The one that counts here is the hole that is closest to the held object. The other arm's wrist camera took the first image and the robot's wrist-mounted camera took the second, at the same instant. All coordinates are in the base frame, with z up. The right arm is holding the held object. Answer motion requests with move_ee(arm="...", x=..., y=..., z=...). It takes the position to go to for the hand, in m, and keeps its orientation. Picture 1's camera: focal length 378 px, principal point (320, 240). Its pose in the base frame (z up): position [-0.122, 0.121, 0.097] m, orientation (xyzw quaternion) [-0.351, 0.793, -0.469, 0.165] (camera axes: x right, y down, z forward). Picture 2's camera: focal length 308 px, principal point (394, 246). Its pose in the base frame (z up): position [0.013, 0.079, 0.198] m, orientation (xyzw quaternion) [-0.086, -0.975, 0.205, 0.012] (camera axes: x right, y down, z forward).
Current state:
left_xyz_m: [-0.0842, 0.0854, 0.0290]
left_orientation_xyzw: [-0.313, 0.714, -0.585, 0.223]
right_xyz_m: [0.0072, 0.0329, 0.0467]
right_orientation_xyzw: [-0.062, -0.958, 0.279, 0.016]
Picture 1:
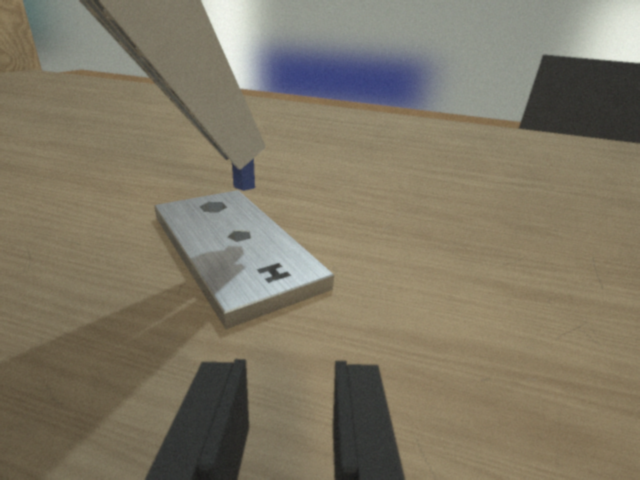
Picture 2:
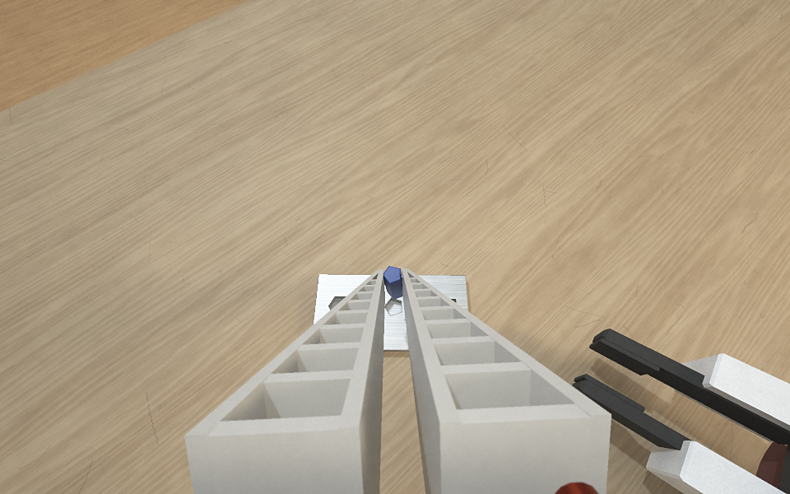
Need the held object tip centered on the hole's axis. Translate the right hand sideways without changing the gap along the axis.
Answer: move_ee(arm="right", x=0.0093, y=0.0354, z=0.0467)
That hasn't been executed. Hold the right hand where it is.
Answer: move_ee(arm="right", x=0.0072, y=0.0329, z=0.0467)
